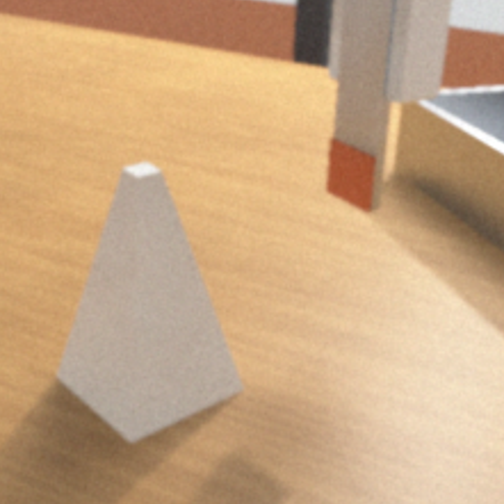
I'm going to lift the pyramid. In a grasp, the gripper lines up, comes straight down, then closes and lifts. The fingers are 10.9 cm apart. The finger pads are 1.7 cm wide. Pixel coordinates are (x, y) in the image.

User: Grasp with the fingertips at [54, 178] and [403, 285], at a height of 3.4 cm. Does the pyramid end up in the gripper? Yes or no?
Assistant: No
